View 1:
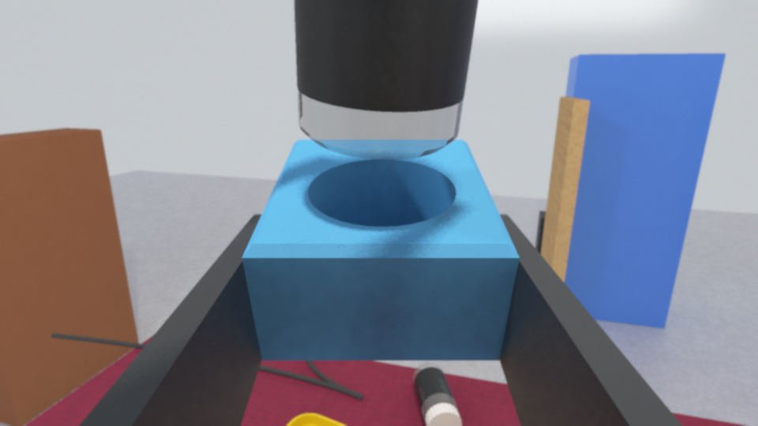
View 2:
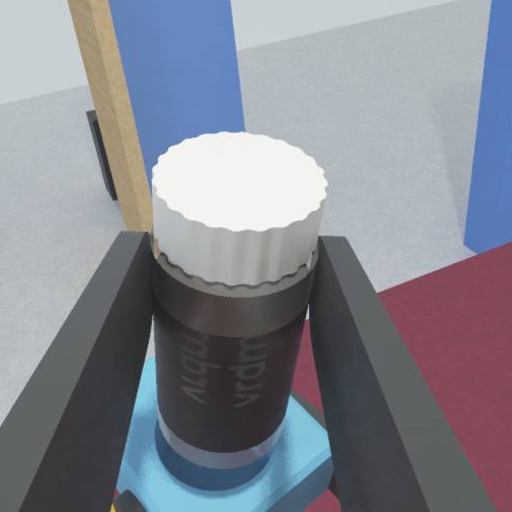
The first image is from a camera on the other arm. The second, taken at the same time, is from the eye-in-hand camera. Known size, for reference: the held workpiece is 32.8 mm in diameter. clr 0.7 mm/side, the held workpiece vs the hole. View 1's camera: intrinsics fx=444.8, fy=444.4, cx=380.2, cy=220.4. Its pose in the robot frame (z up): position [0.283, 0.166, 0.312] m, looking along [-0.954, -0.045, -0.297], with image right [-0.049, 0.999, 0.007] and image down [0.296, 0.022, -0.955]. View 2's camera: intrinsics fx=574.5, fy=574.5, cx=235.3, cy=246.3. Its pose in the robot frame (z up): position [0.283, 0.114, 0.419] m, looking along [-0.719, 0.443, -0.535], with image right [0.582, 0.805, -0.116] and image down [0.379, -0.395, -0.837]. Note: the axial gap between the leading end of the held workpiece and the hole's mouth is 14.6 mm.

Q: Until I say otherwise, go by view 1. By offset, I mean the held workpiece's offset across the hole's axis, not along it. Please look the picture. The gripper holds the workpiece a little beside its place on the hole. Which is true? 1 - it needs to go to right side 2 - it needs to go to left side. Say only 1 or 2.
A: 1

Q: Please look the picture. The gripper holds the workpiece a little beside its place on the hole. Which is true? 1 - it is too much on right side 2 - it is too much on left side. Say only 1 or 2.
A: 2

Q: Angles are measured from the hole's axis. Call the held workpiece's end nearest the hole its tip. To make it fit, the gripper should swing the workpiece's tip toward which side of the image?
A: Right

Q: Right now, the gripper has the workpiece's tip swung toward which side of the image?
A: Left

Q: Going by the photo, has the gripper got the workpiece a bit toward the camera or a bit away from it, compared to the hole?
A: A bit toward the camera, 3.4 mm.

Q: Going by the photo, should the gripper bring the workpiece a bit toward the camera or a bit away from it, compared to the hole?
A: A bit away from the camera, 3.4 mm.
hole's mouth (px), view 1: (381, 188)
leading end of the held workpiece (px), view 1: (378, 133)
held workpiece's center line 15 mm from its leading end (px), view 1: (382, 58)
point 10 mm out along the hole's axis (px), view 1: (382, 147)
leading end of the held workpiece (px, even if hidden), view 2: (221, 413)
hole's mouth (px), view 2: (215, 430)
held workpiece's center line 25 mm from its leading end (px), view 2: (226, 352)
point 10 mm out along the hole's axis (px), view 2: (215, 412)
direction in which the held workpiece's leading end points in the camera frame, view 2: [-0.06, 0.76, 0.65]
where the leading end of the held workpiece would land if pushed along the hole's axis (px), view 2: (220, 441)
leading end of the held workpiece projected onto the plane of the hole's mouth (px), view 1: (378, 194)
